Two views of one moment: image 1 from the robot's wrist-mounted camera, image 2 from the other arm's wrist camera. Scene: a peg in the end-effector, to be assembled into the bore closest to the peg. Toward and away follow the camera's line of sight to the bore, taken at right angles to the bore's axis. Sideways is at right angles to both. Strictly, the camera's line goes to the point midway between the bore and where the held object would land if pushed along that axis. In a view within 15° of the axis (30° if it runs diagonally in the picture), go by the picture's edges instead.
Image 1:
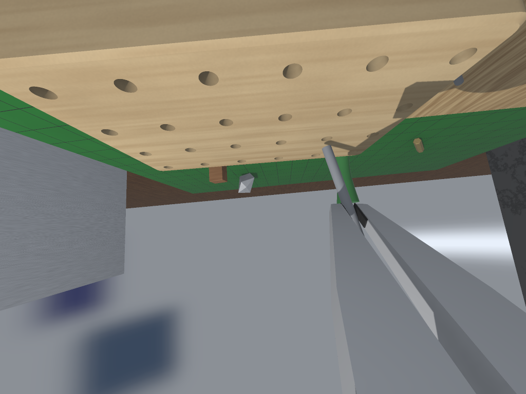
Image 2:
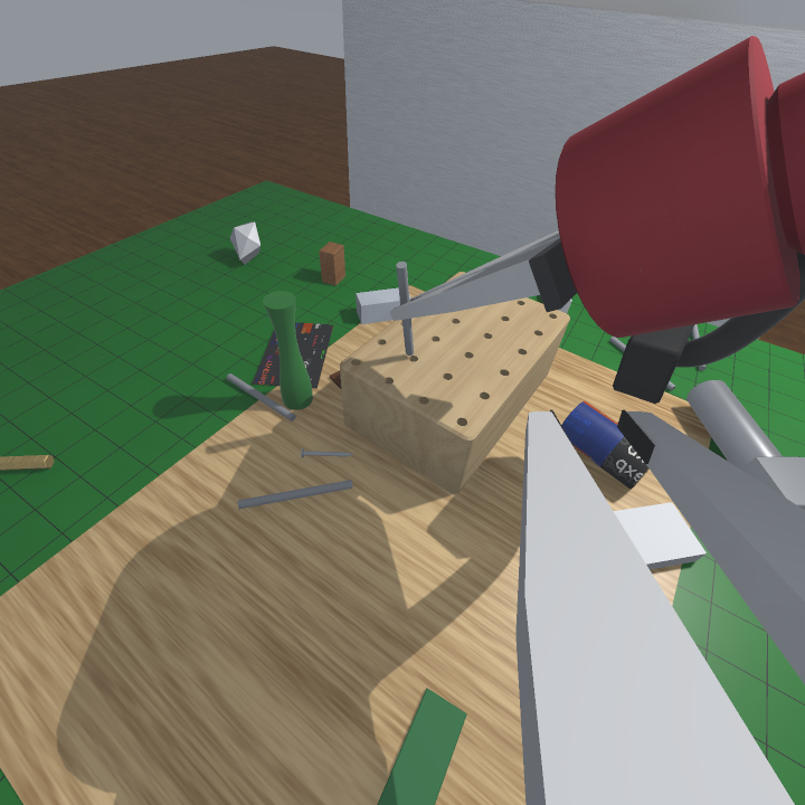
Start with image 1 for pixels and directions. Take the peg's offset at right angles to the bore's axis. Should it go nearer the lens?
Yes
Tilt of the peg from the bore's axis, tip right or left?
Left
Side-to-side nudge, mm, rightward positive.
0.9 mm
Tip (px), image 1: (326, 147)
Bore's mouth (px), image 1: (326, 138)
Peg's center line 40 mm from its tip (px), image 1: (348, 208)
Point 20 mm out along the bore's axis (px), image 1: (331, 170)
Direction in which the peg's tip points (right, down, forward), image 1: [-0.28, -0.95, 0.15]
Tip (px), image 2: (409, 352)
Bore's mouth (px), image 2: (413, 358)
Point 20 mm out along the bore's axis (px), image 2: (415, 335)
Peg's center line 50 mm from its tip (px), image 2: (404, 297)
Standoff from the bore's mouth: 4.1 mm
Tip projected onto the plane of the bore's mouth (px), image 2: (409, 356)
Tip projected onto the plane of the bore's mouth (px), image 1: (325, 141)
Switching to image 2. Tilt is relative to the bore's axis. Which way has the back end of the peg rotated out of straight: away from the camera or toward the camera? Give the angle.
Toward the camera, 10°
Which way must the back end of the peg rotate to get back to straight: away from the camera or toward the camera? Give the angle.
Away from the camera, 10°
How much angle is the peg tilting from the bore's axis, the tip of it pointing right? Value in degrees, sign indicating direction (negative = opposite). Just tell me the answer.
6
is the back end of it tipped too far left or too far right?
left
